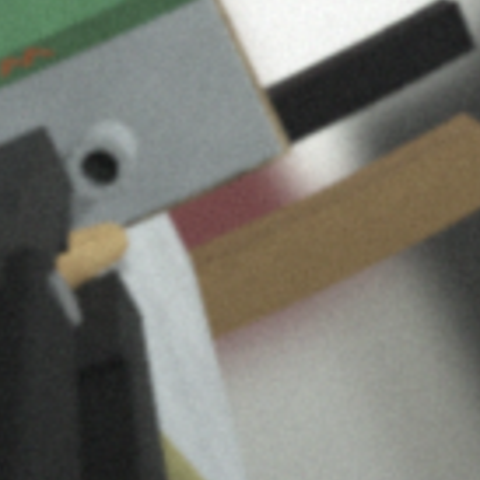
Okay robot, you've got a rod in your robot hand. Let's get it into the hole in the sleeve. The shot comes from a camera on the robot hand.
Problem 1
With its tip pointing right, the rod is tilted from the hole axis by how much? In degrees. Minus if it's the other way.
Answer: 5

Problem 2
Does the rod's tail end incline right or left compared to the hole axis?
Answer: Left

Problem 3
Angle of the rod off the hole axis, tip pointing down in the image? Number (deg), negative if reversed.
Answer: 11

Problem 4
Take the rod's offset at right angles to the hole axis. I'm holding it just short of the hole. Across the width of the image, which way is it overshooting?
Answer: To the right.

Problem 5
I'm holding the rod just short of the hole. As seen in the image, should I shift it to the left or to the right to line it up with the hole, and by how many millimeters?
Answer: To the left, 2.6 mm

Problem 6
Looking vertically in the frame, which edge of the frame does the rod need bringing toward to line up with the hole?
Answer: The top edge

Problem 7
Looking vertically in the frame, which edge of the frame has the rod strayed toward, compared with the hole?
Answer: The bottom edge

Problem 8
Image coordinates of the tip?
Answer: (107, 243)

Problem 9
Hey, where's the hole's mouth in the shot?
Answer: (99, 168)

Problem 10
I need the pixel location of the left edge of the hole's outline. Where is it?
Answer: (79, 168)

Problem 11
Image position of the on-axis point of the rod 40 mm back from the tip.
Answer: (70, 259)

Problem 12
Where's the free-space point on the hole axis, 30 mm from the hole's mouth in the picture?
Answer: (88, 196)

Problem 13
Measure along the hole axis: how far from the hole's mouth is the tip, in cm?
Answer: Can't tell exactly when looking along the axis: probably 0.30 to 2.30 cm. A side view would settle it.

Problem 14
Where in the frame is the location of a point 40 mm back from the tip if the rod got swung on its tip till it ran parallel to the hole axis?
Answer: (92, 309)

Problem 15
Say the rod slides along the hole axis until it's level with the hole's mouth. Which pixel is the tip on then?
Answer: (112, 222)
